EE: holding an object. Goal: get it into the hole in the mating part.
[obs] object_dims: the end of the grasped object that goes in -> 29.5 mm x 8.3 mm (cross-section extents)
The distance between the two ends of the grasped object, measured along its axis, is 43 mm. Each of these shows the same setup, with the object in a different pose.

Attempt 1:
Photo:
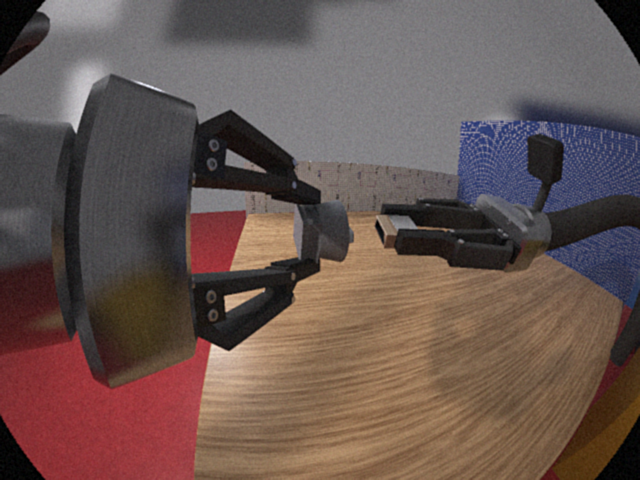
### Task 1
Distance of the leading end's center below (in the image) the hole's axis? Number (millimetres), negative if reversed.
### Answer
0
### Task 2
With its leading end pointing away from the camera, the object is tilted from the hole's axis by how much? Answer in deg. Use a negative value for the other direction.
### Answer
11
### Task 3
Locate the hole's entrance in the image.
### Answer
(379, 230)
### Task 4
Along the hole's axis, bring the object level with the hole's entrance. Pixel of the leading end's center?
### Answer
(378, 230)

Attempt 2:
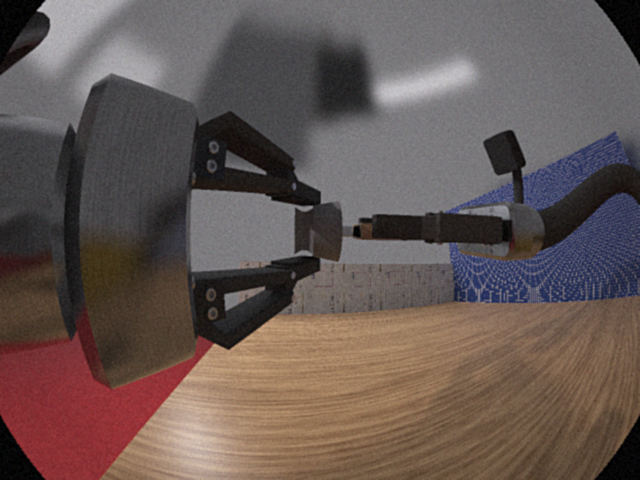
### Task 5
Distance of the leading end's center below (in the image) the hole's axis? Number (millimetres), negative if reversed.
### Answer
0
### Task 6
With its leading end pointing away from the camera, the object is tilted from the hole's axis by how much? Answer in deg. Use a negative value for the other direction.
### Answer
0
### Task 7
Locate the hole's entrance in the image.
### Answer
(356, 231)
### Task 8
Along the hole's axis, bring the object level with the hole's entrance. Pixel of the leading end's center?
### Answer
(356, 231)

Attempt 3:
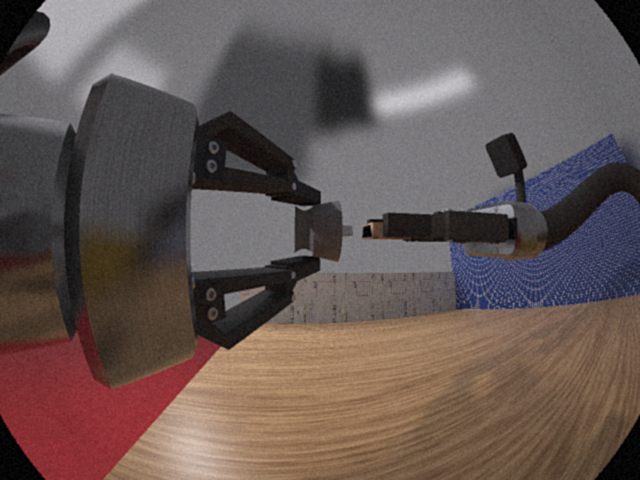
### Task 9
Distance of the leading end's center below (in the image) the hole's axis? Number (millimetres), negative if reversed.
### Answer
0
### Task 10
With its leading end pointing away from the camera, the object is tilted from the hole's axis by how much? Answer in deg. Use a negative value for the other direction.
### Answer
0
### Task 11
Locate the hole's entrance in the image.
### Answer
(366, 231)
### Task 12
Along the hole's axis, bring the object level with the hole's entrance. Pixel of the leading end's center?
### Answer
(366, 231)

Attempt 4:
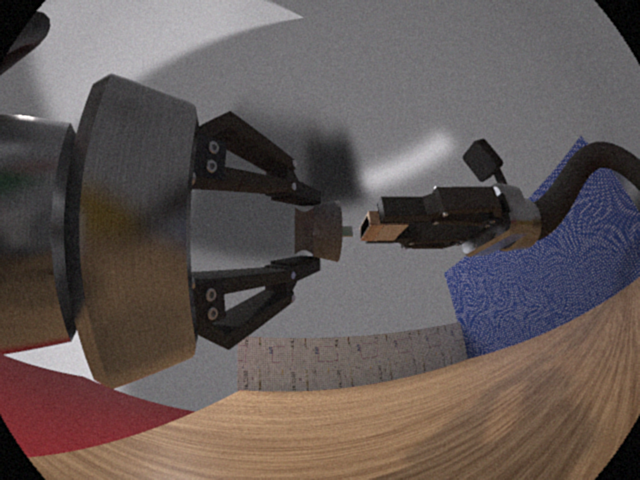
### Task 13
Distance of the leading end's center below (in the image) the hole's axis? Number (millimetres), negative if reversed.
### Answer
3
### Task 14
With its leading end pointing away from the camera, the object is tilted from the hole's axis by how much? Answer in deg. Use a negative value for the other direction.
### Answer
-1
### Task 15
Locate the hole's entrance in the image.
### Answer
(364, 227)
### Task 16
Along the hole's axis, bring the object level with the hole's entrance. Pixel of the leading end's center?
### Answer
(365, 231)

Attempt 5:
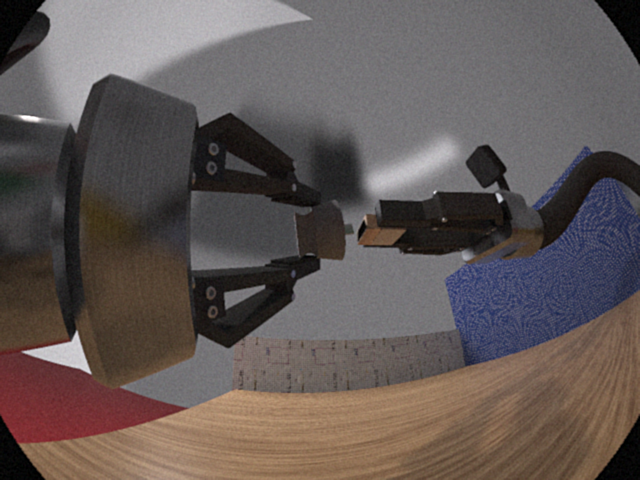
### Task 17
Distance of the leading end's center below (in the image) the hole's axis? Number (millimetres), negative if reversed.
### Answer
-1
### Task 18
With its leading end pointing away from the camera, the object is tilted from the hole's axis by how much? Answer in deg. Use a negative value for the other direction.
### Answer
3
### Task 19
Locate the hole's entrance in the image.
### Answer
(361, 230)
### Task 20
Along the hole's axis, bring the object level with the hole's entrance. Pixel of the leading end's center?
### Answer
(360, 229)

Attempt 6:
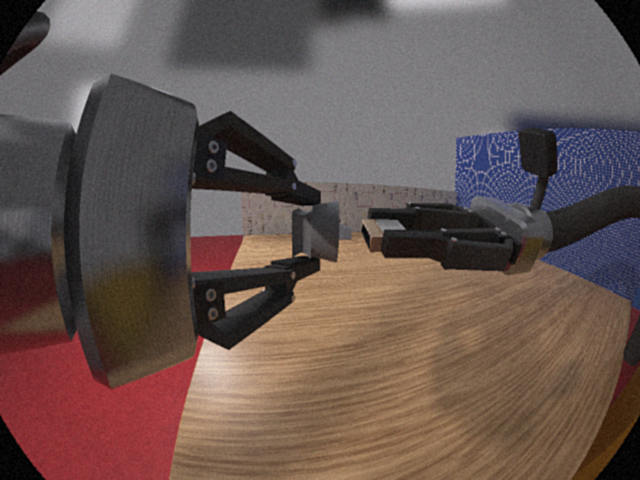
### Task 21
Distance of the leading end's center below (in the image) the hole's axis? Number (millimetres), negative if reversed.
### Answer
-2
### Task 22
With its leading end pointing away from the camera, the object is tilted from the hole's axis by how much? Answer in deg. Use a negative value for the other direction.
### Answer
-4
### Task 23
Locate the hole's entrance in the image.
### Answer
(365, 234)
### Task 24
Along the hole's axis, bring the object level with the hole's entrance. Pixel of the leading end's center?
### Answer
(364, 231)

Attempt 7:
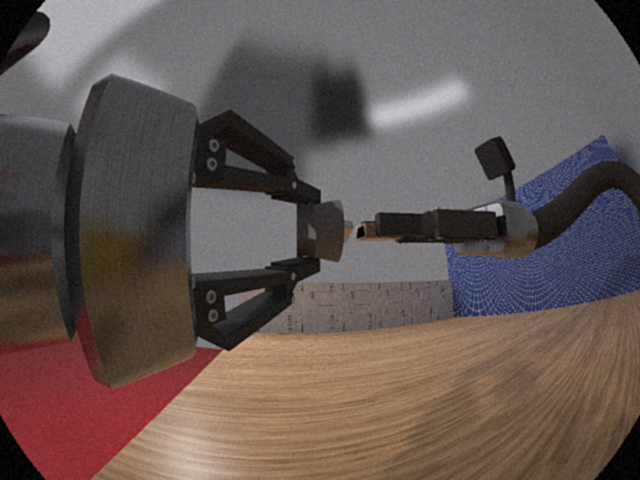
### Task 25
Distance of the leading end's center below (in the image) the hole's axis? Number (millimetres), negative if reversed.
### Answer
-1
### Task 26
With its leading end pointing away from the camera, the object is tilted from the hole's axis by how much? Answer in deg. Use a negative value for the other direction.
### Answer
2
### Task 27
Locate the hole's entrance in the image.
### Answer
(360, 232)
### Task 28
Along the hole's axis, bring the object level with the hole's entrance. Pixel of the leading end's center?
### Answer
(362, 231)

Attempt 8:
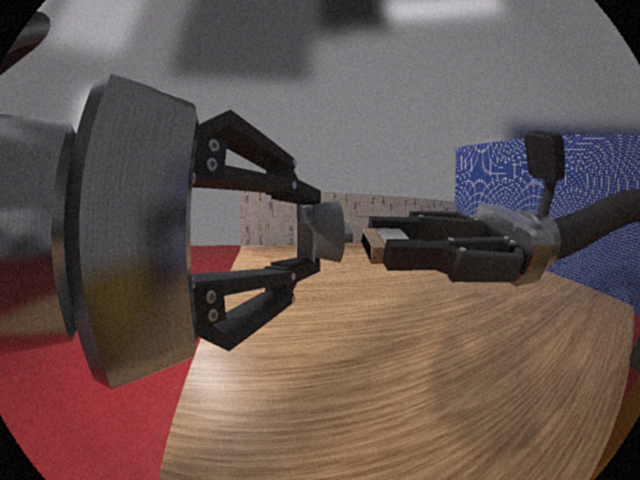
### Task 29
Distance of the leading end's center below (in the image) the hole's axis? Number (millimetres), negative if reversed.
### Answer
-11
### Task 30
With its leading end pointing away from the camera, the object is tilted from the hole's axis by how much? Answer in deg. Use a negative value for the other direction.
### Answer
3
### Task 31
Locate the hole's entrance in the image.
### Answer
(366, 244)
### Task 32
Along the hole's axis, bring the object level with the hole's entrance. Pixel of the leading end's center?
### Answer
(359, 230)
